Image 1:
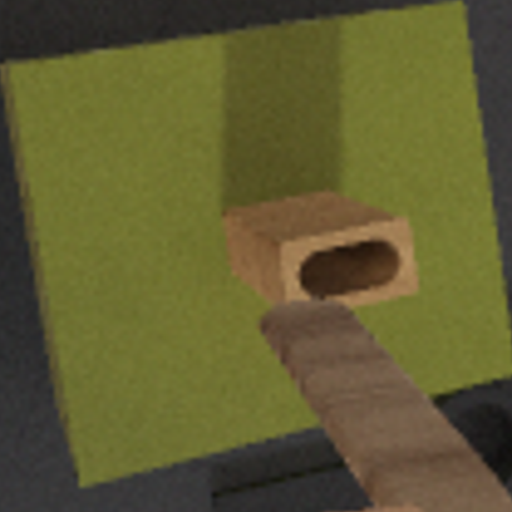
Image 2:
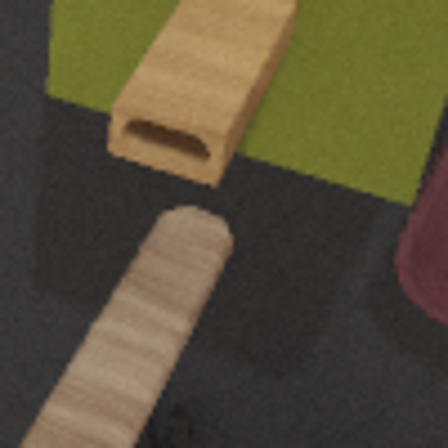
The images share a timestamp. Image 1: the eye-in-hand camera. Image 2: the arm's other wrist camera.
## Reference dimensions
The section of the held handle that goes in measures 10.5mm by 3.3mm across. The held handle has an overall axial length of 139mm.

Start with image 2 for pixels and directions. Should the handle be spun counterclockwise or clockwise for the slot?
Counterclockwise

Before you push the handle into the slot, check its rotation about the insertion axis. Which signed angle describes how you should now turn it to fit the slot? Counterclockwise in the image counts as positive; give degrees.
+5.3°

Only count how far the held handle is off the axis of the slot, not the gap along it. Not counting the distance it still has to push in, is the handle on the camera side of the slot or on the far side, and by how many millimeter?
On the camera side, 3.3 mm.

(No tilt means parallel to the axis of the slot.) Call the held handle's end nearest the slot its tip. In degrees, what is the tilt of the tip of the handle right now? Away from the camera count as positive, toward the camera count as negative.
+8.1°

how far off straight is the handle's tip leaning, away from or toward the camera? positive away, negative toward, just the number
+8.1°

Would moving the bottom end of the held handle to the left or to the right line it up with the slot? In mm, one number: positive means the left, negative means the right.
9.7

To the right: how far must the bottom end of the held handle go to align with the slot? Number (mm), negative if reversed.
-9.7
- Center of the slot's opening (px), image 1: (350, 268)
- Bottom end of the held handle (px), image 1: (296, 309)
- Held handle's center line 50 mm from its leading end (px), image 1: (436, 491)
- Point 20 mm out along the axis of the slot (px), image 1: (395, 293)
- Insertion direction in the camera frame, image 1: [-0.40, -0.02, 0.92]
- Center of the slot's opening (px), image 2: (165, 143)
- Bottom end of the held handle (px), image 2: (204, 217)
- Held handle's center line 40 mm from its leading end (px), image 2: (102, 401)
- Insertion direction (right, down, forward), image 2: [0.43, -0.57, 0.71]
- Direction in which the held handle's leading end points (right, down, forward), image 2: [0.41, -0.45, 0.79]
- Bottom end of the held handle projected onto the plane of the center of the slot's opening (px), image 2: (233, 160)
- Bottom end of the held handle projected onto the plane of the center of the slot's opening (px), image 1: (272, 291)

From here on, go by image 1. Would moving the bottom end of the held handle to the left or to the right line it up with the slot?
Right
